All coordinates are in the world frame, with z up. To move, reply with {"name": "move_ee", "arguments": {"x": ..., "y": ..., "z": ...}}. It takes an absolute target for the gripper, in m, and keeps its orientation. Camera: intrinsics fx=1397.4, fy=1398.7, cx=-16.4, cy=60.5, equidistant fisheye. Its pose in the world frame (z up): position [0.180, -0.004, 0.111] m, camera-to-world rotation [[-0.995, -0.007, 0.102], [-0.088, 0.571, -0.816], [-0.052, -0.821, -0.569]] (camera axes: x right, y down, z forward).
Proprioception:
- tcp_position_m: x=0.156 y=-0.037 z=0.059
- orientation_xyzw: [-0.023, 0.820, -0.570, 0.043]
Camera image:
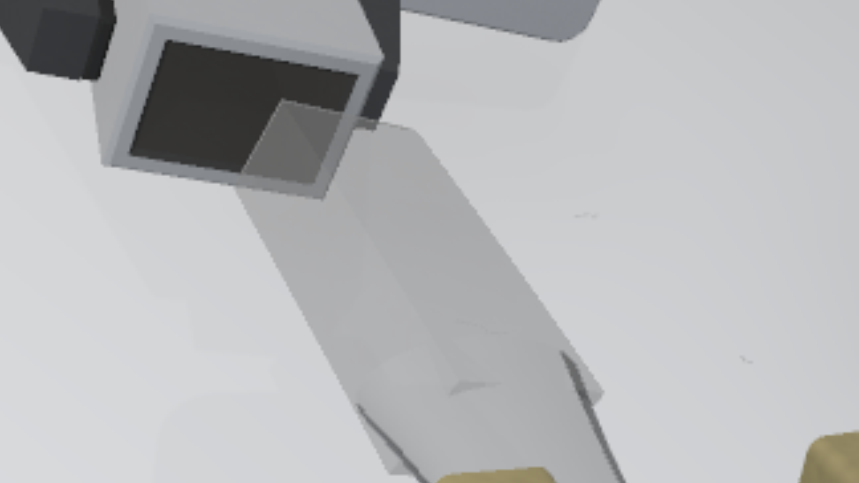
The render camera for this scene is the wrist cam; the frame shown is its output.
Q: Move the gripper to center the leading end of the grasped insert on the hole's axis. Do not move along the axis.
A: {"name": "move_ee", "arguments": {"x": 0.161, "y": -0.037, "z": 0.060}}
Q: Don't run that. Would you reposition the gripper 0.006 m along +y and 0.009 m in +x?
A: {"name": "move_ee", "arguments": {"x": 0.165, "y": -0.031, "z": 0.059}}
